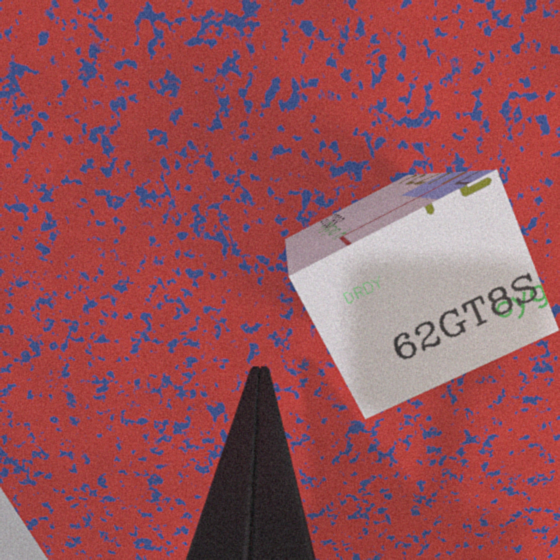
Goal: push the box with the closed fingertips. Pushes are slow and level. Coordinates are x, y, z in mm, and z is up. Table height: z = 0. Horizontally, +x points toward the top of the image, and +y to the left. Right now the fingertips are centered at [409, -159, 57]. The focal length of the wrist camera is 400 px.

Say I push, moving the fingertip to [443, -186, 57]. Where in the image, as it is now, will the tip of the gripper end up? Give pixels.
[341, 273]

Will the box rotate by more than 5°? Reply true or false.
true
